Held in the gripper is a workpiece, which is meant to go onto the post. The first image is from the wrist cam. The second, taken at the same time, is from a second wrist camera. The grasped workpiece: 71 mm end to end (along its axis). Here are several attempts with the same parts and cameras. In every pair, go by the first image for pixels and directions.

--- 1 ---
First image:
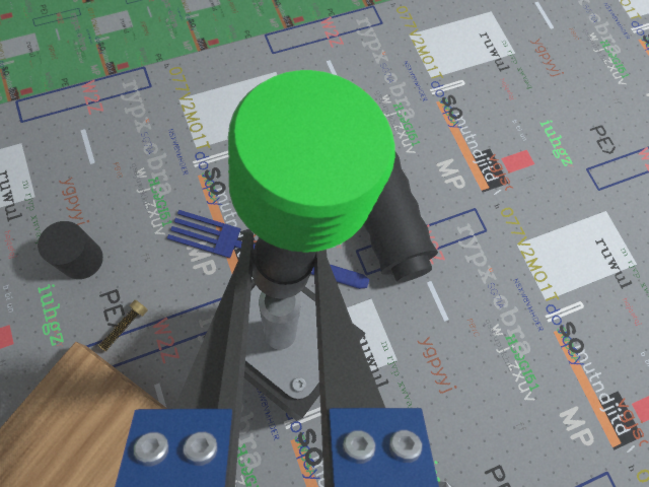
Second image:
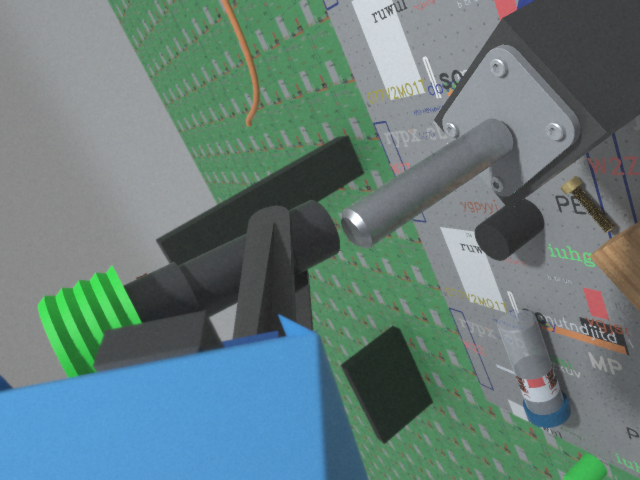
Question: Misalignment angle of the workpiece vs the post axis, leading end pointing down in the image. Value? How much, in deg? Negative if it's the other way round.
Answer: 3.2

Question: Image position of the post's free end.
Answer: [280, 300]

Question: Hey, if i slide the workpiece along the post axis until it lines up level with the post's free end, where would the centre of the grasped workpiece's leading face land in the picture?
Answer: [280, 274]

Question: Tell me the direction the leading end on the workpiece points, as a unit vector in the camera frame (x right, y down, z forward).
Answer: [-0.15, 0.37, 0.92]

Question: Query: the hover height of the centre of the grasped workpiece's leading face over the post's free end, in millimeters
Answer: 4

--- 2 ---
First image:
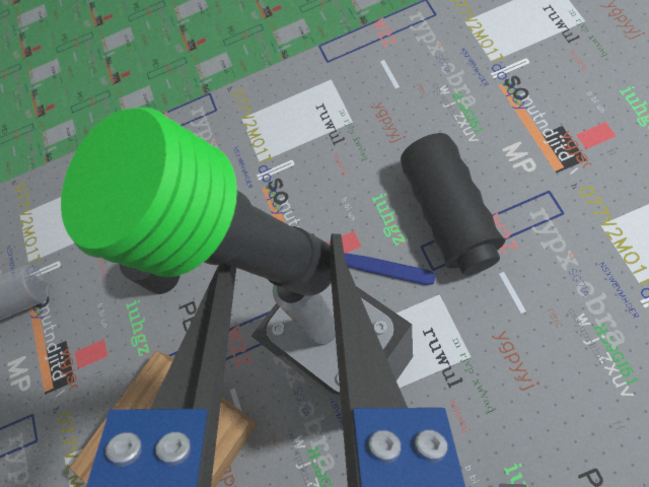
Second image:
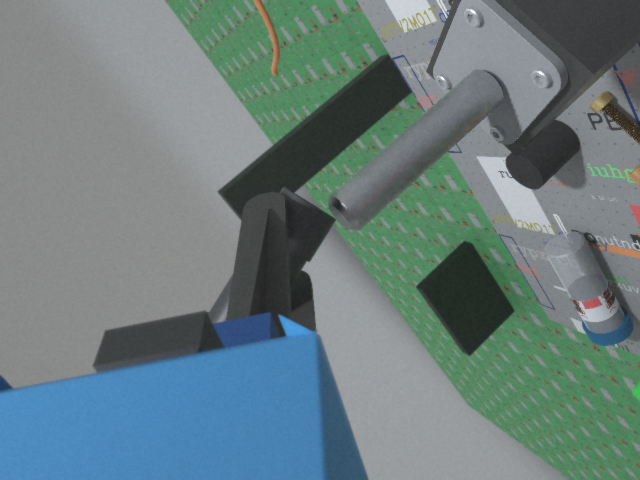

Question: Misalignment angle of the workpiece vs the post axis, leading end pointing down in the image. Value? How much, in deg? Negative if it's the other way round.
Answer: -2.6

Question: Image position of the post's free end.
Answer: [291, 288]

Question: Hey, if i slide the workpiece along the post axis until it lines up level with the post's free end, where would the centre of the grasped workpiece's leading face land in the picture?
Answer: [314, 271]

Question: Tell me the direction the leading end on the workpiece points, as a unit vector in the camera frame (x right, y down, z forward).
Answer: [0.48, 0.26, 0.83]

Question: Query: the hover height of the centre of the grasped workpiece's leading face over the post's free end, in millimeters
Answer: 4
